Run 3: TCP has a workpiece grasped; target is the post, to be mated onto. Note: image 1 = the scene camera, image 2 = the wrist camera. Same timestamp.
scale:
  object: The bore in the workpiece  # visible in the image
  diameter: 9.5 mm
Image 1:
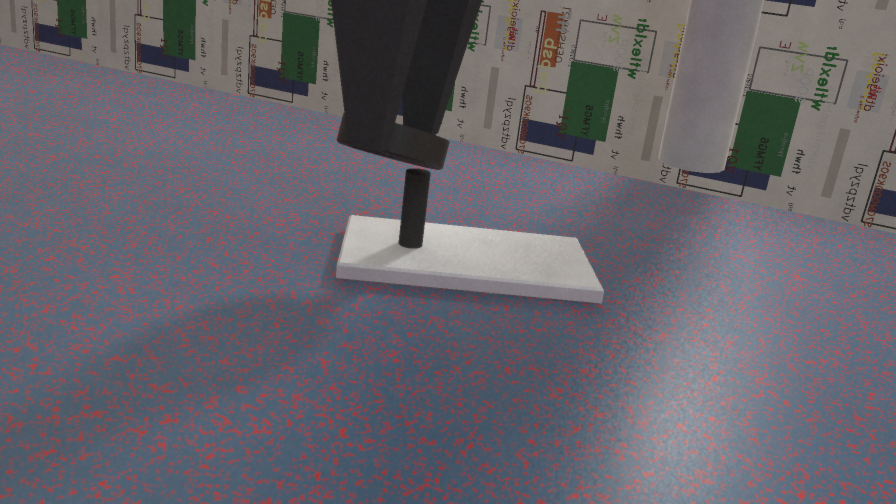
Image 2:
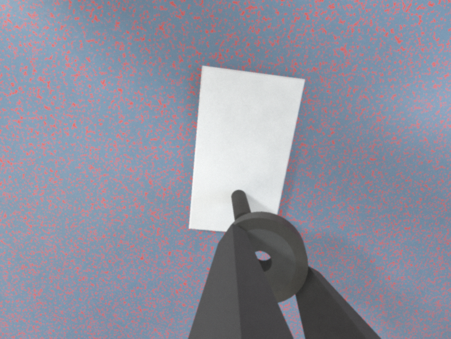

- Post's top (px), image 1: (418, 171)
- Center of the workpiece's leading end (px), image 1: (389, 156)
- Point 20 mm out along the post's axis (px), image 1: (424, 118)
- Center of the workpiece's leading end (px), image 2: (262, 250)
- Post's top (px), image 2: (243, 220)
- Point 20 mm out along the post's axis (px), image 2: (249, 246)
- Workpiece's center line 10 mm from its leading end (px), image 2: (260, 261)
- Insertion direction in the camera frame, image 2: [-0.04, -0.30, 0.95]
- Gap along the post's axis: 7 mm
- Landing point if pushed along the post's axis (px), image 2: (260, 241)
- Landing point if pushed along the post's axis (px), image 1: (387, 175)
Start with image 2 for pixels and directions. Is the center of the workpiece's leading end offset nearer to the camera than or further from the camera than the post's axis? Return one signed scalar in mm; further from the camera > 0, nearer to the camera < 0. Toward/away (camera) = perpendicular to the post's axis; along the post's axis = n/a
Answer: 14
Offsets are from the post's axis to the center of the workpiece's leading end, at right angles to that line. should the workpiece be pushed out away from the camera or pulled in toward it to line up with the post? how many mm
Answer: pulled in toward the camera, 14 mm
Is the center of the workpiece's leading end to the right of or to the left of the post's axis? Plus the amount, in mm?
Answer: Right, 5 mm
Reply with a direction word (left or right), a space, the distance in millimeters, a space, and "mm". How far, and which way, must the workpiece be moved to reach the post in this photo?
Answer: left 5 mm
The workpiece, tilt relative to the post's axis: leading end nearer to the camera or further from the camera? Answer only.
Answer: Further
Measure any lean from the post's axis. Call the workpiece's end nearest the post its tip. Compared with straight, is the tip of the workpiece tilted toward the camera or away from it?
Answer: The tip is tilted 15° away from the camera.
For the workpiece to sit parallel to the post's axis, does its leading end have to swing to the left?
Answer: Yes
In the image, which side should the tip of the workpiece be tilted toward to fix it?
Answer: Left
